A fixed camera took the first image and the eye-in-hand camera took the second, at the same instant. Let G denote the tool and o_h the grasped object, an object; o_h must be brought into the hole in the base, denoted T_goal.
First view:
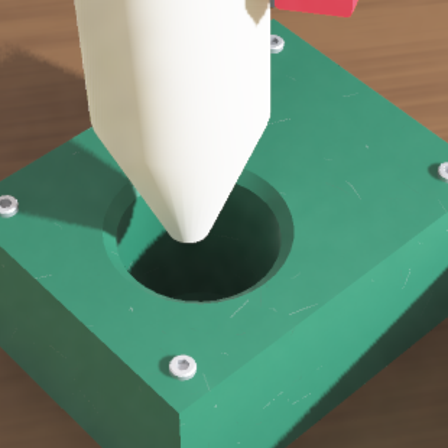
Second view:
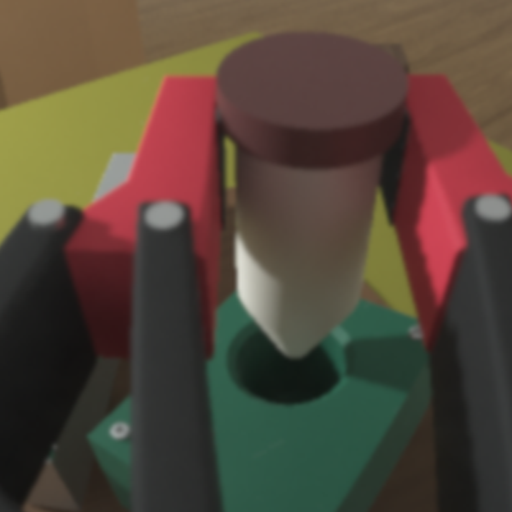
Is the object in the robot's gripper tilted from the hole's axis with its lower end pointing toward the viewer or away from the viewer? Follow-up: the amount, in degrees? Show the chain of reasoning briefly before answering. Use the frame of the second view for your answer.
Lower end at (295, 346)
50 mm back along its center line: (305, 190)
If it were straight, that would be at (288, 175)
The difference has a component of 14.3 px toward the viewer
At about 3.01 px/mm, that's 14.3 / 3.01 = 4.8 mm
Its rear end leans asin(4.8 / 50) = 6° that way, so its lower end points away from the viewer
So: 6° away
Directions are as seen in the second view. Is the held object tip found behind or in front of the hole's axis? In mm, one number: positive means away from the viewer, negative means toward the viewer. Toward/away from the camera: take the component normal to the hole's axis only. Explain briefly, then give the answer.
The second view: lower end at (295, 346), hole at (290, 356)
The first view: lower end at (188, 228), hole at (198, 228)
Let g be the gap along the axis, d the offset away from the second view's camera, and s the offset to the right in the second view
s ≈ 1.1 mm
In the second view it looks 2.3 mm out along the axis: 0.64 g + 0.77 d = 2.3
In the first view it looks 0.0 mm out along the axis: 0.66 g - 0.72 d + 0.21 s = 0.0
Solving: g = 1.5 mm, d = 1.7 mm
So: 1.7
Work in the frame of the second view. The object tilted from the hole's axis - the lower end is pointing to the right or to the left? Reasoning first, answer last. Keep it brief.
Lower end at (295, 346)
50 mm back along its center line: (305, 190)
If it were straight, that would be at (288, 175)
The difference has a component of 16.3 px to the right
At about 5.31 px/mm, that's 16.3 / 5.31 = 3.1 mm
Its rear end leans asin(3.1 / 50) = 4° that way, so its lower end points to the left
So: Left
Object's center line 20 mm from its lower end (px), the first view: (181, 128)
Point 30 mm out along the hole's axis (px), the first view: (196, 88)
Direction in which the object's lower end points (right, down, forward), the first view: [-0.01, 0.67, 0.74]
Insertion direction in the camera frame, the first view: [-0.05, 0.59, 0.81]
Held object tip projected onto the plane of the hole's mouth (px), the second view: (295, 350)
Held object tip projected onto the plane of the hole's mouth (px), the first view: (189, 235)
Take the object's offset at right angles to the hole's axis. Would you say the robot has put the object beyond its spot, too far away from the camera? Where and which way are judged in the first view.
No
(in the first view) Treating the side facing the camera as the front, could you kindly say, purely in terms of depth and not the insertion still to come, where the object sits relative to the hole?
In front of it
